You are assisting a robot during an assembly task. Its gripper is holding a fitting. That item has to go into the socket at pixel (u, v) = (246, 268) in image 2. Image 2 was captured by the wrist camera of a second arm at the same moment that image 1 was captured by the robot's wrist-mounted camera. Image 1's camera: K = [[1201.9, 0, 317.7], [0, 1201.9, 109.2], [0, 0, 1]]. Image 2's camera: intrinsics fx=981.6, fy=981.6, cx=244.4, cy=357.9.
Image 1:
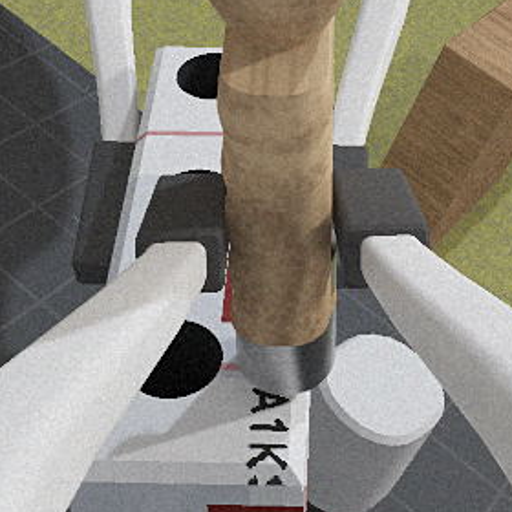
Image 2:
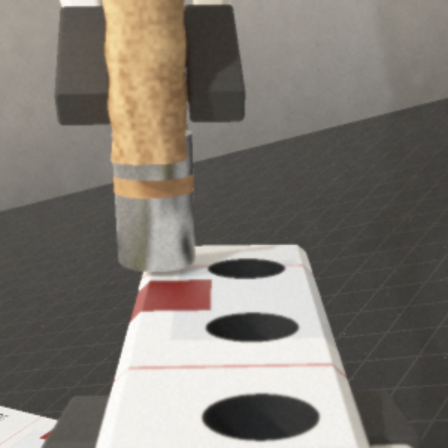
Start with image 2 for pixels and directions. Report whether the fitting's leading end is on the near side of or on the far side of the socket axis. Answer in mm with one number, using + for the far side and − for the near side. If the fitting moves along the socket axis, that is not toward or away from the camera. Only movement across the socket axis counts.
0.9
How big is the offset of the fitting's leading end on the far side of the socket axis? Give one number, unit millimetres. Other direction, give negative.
0.9
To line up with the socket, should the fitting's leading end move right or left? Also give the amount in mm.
right, 16.3 mm
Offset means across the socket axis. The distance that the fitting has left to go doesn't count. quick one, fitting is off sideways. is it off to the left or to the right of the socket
to the left
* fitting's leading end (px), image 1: [286, 357]
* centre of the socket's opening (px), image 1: [173, 358]
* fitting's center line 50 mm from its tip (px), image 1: [279, 81]
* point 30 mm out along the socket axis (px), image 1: [155, 208]
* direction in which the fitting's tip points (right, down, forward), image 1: [0.00, 0.77, 0.64]
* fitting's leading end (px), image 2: [157, 262]
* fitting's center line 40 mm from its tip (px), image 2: [147, 32]
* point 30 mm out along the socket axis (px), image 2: [245, 100]
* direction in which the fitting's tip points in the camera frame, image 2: [0.01, 0.94, 0.35]
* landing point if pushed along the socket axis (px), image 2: [157, 269]
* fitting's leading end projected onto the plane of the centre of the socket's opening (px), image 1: [286, 363]
